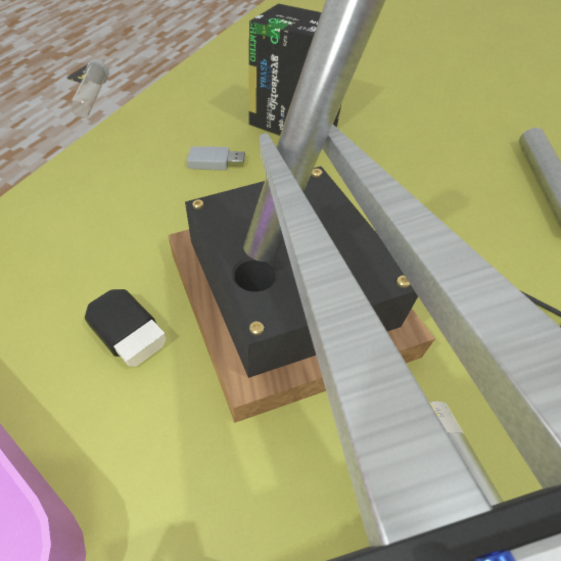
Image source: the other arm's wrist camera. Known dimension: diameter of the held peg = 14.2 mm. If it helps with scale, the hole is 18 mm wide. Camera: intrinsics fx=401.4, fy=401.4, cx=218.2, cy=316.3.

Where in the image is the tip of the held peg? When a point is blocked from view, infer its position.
(260, 249)
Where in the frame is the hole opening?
(255, 273)
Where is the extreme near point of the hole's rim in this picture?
(254, 289)
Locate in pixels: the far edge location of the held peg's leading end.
(259, 238)
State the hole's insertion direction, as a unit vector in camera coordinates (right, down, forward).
[0.06, 0.57, 0.82]
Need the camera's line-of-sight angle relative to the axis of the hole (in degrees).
41.1°
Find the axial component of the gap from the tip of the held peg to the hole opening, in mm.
11.6 mm
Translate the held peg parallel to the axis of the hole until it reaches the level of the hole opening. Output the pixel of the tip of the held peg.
(259, 268)
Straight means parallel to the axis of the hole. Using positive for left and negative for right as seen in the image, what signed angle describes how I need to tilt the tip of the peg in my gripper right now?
-14.9°
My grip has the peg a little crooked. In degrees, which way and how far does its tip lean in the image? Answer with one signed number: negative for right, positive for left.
14.9°
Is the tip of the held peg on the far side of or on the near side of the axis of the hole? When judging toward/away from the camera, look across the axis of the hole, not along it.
Far side
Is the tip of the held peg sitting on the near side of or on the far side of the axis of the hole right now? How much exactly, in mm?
Far side, 2.9 mm
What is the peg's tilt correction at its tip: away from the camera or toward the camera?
The tip needs 6.2° away from the camera.
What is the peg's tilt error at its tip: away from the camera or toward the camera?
The tip is off by 6.2° toward the camera.
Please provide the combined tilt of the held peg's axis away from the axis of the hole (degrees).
16.1°
